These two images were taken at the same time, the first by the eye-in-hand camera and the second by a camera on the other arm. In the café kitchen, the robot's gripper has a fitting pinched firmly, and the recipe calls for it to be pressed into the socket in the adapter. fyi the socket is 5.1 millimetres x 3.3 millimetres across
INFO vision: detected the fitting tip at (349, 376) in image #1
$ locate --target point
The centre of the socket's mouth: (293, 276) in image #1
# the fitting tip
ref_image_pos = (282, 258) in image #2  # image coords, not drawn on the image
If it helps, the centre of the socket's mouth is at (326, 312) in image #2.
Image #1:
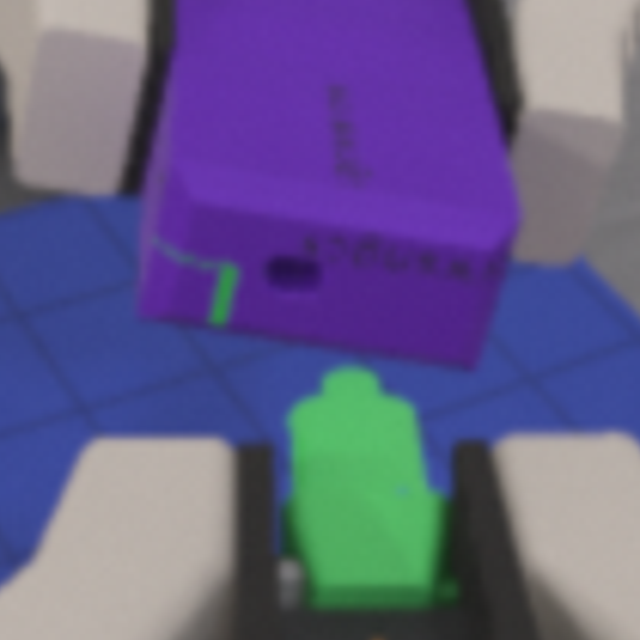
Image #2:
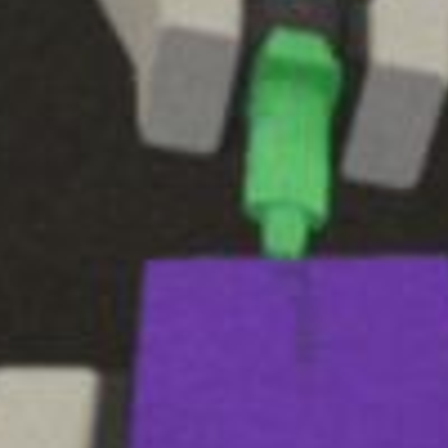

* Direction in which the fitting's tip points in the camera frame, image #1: [0.01, -0.19, 0.98]
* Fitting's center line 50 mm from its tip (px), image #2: (295, 16)
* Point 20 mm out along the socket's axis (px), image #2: (317, 218)
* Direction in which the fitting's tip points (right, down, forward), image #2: [-0.06, 0.54, -0.84]
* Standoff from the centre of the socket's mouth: 12.6 mm
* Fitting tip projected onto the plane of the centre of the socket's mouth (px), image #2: (286, 319)
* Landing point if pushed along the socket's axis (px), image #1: (340, 293)
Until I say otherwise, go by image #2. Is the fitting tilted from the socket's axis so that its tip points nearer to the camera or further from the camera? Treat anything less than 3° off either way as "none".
Further
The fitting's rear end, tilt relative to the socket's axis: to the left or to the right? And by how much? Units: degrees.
Right, 5°
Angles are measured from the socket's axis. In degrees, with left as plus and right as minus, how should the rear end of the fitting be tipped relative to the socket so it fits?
+5°
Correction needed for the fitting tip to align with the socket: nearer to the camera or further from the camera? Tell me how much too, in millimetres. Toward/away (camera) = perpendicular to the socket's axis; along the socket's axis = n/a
Nearer, 0.5 mm
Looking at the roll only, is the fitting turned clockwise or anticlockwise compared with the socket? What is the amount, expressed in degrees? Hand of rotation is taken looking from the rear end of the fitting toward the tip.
Hard to tell from this view: somewhere between 8° clockwise and 20° anticlockwise. I'd look again from closer, or from another side.
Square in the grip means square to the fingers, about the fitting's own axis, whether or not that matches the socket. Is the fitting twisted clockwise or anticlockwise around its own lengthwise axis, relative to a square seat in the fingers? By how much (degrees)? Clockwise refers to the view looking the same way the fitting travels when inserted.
Hard to tell from this view: somewhere between 7° clockwise and 22° anticlockwise. I'd look again from closer, or from another side.
